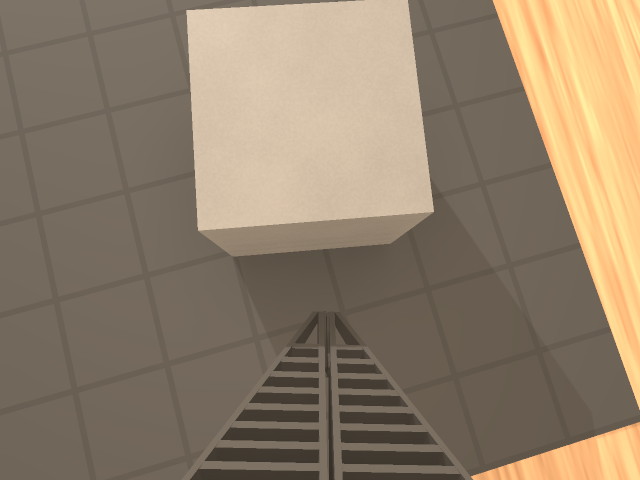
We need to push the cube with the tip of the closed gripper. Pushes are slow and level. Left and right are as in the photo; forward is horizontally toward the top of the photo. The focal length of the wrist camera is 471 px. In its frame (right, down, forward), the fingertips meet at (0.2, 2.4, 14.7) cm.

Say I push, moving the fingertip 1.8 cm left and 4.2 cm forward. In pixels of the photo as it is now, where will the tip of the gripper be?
(269, 186)

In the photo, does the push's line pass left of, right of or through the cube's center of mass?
Left of it

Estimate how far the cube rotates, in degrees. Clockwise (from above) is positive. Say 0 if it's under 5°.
16

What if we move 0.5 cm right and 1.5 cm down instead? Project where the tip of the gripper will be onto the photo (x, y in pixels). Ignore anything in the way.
(337, 316)

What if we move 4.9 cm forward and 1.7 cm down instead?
(323, 178)

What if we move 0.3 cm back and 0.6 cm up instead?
(328, 328)

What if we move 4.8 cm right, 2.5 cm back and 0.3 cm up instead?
(486, 400)

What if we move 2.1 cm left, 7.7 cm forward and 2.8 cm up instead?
(254, 34)

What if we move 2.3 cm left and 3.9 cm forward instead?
(254, 195)

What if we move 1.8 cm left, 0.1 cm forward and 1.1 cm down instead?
(271, 313)
